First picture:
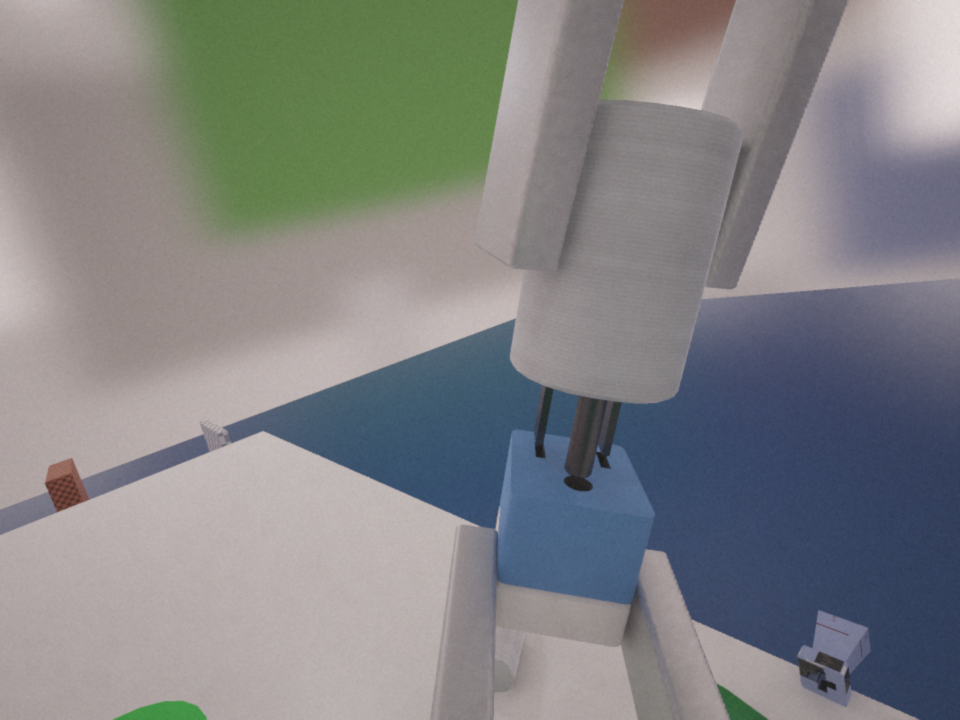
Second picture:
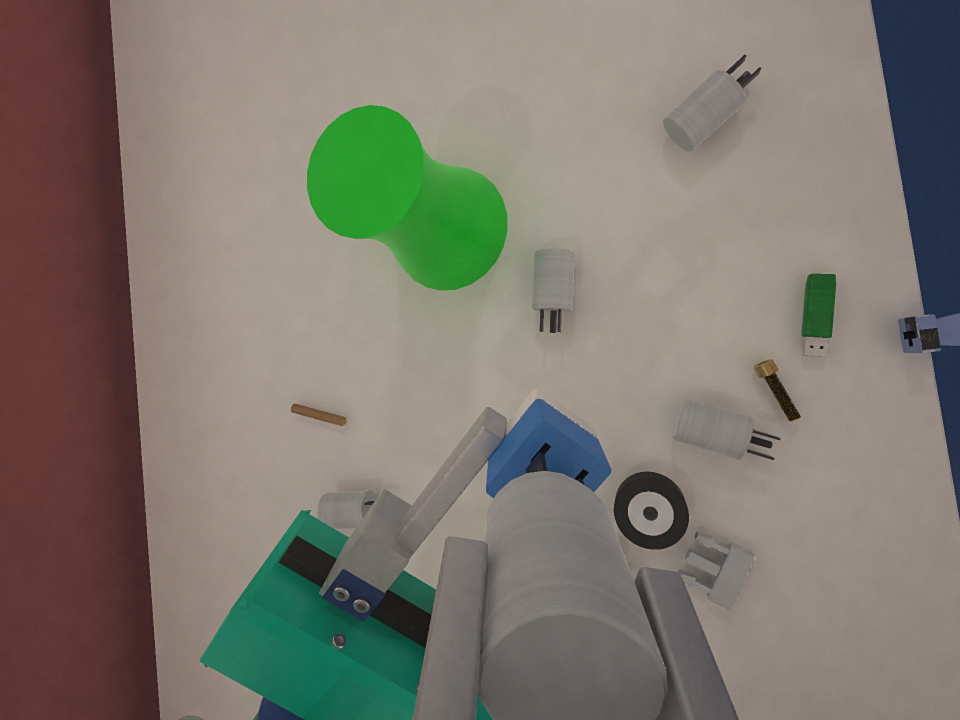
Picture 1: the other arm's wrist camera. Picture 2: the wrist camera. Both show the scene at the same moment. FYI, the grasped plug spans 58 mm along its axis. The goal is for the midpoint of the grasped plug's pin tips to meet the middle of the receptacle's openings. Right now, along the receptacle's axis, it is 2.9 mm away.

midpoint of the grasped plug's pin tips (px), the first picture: (573, 456)
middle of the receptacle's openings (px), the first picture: (574, 467)
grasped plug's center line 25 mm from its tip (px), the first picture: (600, 326)
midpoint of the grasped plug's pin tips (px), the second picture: (542, 488)
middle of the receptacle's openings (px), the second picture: (547, 480)
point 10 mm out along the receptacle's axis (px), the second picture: (551, 500)
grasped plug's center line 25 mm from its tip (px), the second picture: (551, 549)
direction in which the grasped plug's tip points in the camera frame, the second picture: [0.05, -0.24, 0.97]
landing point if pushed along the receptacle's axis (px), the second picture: (541, 482)
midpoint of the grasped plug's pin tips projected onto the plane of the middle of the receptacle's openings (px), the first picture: (570, 470)
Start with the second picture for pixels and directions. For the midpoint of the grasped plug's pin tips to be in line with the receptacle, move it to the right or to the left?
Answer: right
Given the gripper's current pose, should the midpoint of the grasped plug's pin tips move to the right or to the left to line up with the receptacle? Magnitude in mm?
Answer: 1.8 mm right
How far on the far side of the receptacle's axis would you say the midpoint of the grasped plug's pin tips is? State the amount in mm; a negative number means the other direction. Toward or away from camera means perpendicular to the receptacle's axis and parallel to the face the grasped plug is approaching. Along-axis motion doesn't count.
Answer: 0.4
